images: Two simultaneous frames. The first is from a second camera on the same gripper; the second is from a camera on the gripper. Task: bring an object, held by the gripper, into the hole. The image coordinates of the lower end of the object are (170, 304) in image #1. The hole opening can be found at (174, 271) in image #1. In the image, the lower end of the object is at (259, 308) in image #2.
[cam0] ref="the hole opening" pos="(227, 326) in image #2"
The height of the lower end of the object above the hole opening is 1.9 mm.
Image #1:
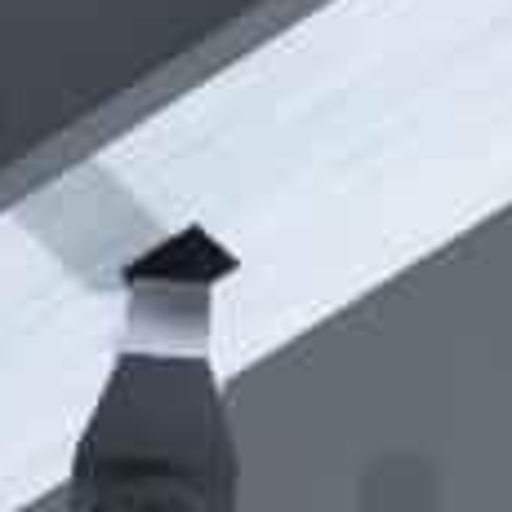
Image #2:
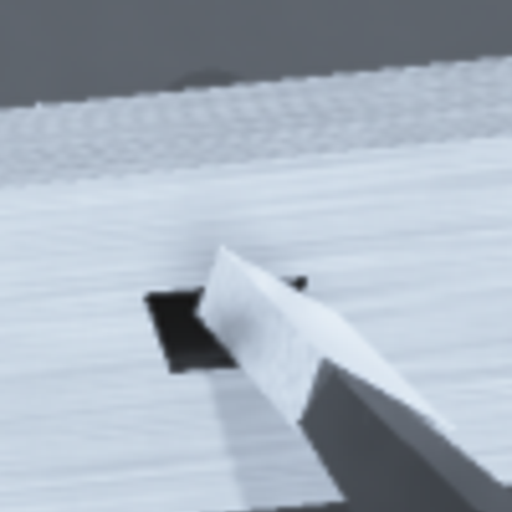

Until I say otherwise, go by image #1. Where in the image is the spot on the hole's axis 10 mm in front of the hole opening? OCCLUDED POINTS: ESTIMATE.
(181, 304)

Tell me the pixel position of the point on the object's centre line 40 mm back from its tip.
(153, 489)

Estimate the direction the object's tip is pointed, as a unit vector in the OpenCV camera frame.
[0.08, -0.26, 0.96]

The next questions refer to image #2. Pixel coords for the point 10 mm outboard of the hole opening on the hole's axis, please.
(263, 385)

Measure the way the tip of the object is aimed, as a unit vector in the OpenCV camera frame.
[-0.08, -0.20, 0.98]

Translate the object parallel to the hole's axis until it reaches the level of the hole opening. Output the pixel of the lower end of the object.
(252, 297)

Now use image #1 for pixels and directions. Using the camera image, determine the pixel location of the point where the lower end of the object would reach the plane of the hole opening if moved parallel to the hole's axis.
(169, 298)

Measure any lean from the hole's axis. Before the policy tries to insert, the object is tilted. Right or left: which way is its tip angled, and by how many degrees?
Right, 4 degrees

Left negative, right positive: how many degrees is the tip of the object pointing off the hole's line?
4°

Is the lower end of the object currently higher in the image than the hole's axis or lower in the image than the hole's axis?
Lower

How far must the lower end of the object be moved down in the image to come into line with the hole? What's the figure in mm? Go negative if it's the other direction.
-2

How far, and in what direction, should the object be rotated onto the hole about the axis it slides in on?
37 degrees counterclockwise

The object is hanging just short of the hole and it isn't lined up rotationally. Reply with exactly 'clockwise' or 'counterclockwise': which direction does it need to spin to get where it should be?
counterclockwise

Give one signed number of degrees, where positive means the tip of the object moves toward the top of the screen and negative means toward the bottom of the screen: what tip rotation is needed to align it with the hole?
-2

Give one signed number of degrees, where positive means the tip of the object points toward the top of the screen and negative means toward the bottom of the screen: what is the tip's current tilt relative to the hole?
2

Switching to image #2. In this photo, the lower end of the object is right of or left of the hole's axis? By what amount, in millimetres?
Right, 1 mm

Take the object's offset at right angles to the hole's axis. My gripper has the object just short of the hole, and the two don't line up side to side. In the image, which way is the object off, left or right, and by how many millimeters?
Right, 1 mm

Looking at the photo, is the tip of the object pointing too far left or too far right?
It's pointing too far left.

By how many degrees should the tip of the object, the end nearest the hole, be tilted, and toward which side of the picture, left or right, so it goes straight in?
5° to the right
